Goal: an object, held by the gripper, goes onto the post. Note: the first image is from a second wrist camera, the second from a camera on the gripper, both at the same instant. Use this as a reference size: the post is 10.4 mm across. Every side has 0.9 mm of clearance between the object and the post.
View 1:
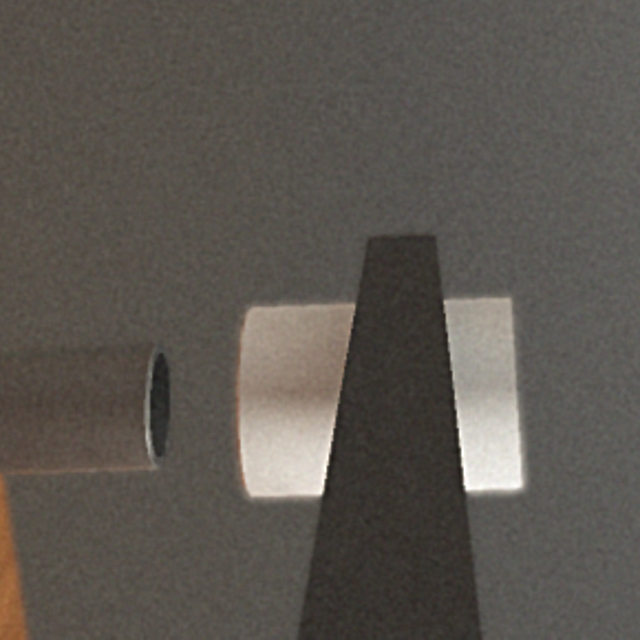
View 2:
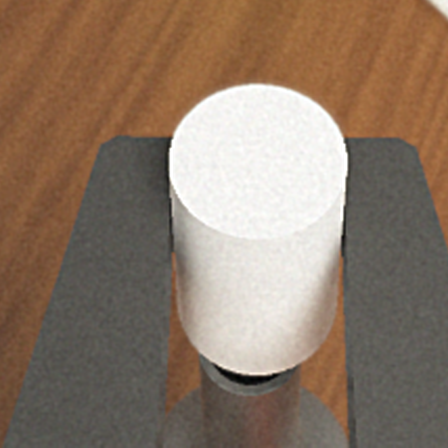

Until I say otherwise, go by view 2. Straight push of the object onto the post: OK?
Not yet. Move the object 0.6 mm left. Then slide it straight on.
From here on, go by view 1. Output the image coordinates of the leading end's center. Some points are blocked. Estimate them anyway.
[249, 400]
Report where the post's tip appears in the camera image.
[160, 404]
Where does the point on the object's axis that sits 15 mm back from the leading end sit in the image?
[421, 394]
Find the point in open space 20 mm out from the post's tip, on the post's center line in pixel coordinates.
[390, 396]
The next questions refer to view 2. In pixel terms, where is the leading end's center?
[257, 298]
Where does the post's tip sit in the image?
[250, 343]
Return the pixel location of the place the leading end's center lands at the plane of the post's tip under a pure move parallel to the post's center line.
[256, 338]
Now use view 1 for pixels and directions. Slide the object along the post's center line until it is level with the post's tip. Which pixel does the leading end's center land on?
[162, 403]
